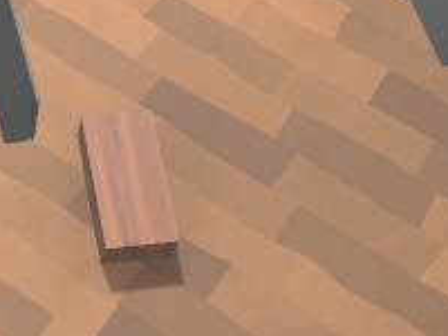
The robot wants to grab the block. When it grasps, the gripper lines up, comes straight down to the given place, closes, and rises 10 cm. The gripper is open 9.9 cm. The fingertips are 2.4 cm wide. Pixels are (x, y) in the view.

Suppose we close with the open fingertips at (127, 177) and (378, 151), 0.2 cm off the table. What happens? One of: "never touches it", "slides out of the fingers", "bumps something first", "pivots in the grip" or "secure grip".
bumps something first
